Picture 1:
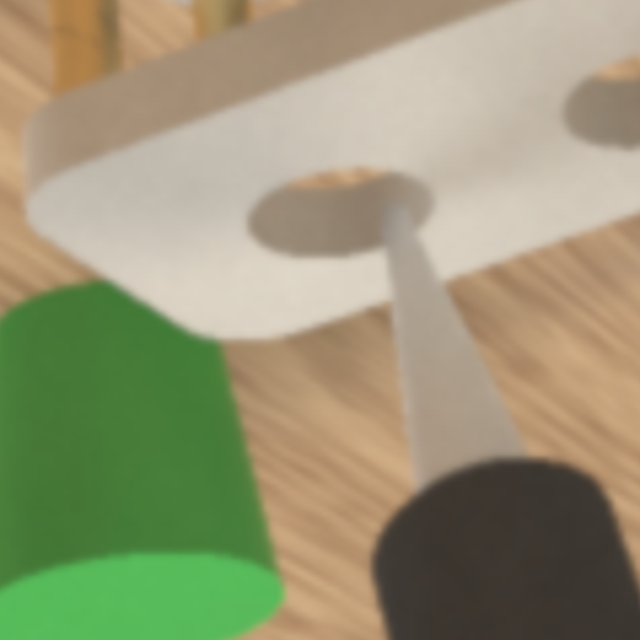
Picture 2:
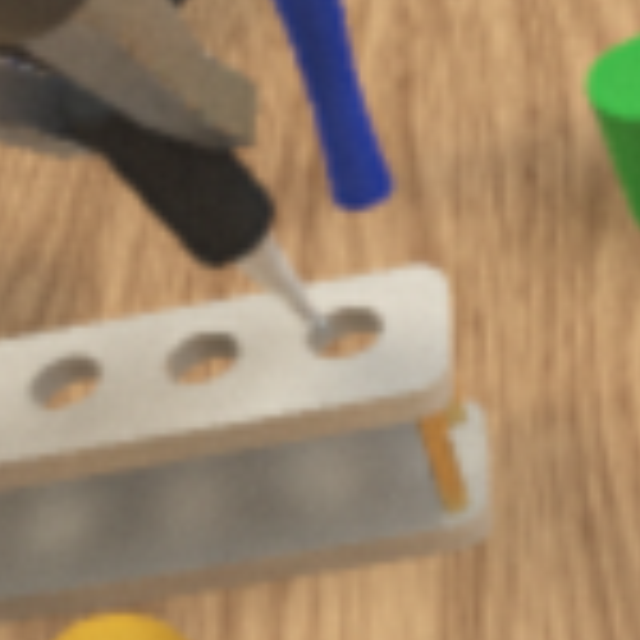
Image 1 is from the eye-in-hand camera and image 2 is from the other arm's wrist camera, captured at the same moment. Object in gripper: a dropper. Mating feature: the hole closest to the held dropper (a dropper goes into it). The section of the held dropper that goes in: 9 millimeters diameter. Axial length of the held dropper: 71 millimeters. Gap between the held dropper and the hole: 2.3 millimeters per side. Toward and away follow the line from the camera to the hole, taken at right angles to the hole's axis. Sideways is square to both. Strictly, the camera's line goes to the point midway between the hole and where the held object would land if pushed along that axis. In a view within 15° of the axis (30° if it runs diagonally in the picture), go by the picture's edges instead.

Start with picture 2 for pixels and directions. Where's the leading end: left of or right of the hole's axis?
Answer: left

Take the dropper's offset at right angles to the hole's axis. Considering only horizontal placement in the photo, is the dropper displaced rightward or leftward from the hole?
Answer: It's displaced leftward.

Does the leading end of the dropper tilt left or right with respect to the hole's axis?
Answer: right

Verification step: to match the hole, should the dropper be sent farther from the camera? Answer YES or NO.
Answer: NO

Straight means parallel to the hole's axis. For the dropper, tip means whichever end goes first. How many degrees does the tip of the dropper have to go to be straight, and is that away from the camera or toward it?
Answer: 12°, toward the camera

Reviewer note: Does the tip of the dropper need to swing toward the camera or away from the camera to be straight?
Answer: The tip needs to swing 12° toward the camera.
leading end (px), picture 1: (392, 210)
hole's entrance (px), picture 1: (341, 214)
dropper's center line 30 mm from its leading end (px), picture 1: (486, 519)
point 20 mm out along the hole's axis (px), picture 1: (376, 470)
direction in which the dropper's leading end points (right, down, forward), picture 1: [-0.27, -0.60, 0.76]
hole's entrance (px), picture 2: (344, 332)
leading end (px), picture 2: (323, 329)
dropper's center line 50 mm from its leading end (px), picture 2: (174, 160)
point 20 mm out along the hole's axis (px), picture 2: (314, 238)
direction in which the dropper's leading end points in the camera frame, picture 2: [0.29, 0.53, 0.79]
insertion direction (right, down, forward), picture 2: [0.12, 0.78, 0.62]
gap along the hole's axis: 0.5 mm
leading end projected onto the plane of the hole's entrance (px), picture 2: (324, 331)
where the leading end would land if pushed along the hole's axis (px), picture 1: (391, 205)

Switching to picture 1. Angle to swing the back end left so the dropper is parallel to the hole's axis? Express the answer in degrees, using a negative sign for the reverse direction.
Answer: 6

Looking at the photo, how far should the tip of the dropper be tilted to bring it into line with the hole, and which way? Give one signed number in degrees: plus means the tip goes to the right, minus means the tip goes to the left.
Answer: 6°
